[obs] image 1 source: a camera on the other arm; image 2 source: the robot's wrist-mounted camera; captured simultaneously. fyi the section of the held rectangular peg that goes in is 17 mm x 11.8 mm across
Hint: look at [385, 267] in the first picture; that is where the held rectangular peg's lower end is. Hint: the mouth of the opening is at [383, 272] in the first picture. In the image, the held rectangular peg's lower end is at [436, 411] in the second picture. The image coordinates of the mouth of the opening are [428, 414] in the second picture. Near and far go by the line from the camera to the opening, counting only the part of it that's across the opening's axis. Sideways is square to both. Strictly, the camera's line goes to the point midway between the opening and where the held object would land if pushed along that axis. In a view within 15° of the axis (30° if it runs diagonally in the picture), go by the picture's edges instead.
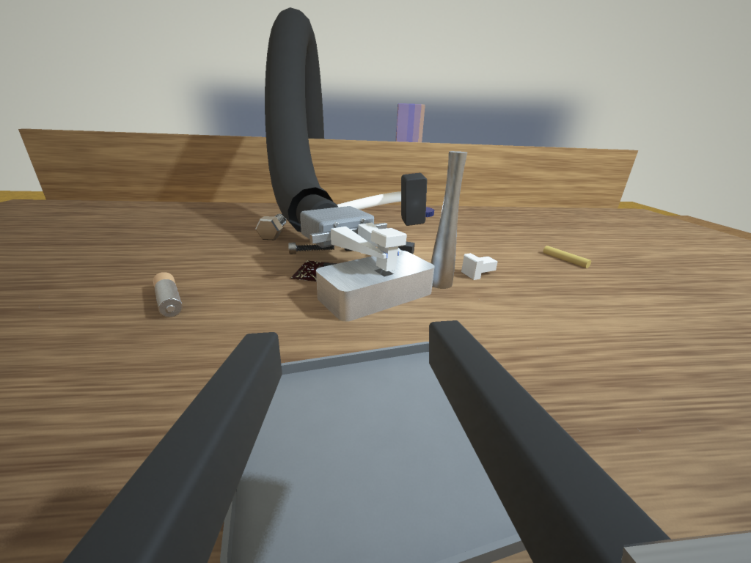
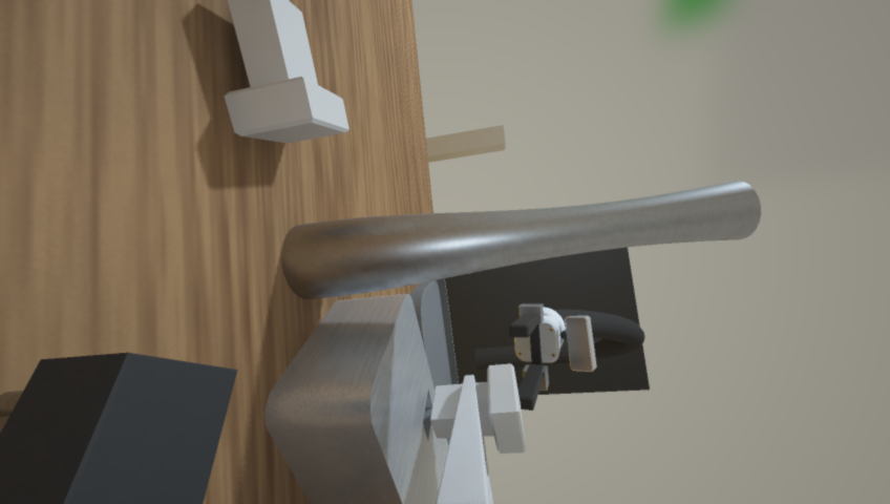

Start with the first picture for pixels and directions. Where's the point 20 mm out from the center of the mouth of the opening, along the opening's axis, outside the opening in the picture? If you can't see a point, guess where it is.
[384, 253]
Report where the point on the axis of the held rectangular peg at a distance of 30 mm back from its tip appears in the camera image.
[388, 238]
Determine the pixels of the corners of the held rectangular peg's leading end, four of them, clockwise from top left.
[376, 265], [385, 264], [395, 269], [386, 271]
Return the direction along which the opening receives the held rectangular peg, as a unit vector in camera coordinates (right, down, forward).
[-0.04, 0.90, 0.44]
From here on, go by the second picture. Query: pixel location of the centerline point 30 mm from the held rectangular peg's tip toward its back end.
[504, 406]
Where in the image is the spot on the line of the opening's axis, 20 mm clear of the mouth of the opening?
[472, 412]
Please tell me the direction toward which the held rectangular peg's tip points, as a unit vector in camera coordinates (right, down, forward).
[-0.97, 0.15, 0.18]
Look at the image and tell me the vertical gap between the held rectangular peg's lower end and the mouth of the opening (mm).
4.0 mm
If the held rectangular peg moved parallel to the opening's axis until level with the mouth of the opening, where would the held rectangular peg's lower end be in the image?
[427, 411]
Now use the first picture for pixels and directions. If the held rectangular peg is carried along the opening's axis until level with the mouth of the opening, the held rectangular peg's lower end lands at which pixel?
[385, 271]
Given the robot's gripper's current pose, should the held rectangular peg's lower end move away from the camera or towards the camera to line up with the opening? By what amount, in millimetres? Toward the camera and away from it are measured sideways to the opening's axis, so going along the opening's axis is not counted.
Towards, 1.6 mm
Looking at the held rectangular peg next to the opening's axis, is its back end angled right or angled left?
Right
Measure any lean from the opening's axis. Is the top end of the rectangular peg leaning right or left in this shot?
Right.
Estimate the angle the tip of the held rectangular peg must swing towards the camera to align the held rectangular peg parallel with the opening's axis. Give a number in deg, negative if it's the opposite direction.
-3
